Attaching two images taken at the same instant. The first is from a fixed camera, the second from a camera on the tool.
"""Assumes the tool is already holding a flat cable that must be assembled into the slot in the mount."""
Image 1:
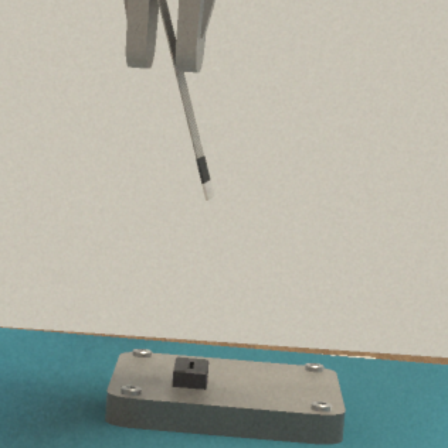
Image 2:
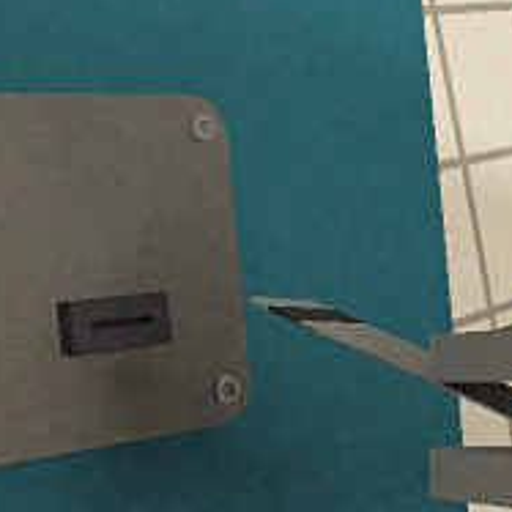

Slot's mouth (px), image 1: (191,364)
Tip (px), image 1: (210,198)
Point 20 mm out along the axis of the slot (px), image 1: (198,280)
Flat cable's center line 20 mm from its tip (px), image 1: (190,115)
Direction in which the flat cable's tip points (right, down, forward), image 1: [0.24, 0.97, 0.06]
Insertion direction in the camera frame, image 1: [-0.07, 0.99, 0.11]
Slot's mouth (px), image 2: (123,322)
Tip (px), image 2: (281,301)
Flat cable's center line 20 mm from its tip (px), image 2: (389,348)
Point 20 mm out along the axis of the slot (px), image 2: (200,317)
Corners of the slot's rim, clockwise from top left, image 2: (92,322), (152,315), (153,322), (92,329)
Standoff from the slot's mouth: 39.5 mm
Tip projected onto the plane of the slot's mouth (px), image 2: (114,314)
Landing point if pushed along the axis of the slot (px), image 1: (197,363)

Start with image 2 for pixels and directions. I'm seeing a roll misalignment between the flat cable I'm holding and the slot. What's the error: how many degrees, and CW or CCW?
7° CW

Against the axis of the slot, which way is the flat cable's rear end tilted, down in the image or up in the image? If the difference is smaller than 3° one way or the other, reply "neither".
Down

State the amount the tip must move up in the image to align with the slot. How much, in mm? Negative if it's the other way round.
-1.3

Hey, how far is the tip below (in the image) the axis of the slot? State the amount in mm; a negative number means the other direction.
-1.3

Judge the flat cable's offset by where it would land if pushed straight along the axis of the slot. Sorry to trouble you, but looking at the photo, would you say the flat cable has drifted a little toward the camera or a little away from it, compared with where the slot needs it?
toward
